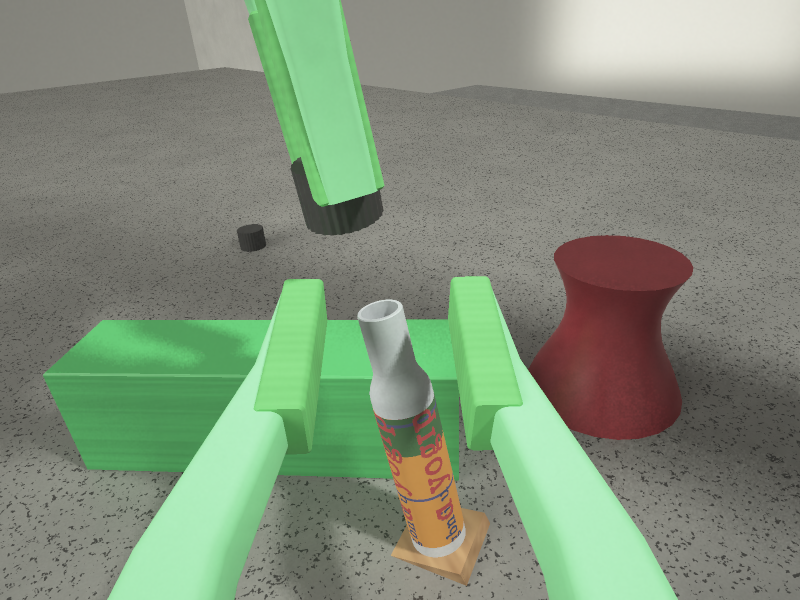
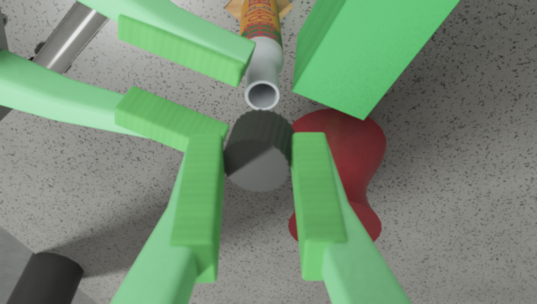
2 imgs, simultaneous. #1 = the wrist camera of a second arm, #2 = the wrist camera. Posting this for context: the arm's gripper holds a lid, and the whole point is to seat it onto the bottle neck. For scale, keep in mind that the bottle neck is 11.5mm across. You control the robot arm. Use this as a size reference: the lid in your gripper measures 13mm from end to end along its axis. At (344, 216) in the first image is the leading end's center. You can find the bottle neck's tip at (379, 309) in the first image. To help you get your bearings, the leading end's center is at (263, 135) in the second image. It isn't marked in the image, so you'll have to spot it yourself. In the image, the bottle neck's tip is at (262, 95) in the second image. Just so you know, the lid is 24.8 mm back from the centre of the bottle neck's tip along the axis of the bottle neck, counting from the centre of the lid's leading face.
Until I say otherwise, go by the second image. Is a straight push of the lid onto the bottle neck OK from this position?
Not yet. Tilt the lid's tail end 11 deg right, pivoting on its leading end. Move the lid 2.2 mm away from the camera. Then slide it straight on.
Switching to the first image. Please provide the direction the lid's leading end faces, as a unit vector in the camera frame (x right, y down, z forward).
[0.15, 0.81, 0.57]
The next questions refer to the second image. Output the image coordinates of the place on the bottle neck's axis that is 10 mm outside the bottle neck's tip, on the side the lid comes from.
(263, 113)
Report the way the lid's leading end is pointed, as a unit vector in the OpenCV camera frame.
[0.16, -0.62, 0.77]
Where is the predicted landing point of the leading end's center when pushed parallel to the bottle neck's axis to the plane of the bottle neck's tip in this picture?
(262, 90)
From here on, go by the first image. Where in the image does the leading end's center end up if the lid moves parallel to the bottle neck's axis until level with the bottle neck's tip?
(371, 312)
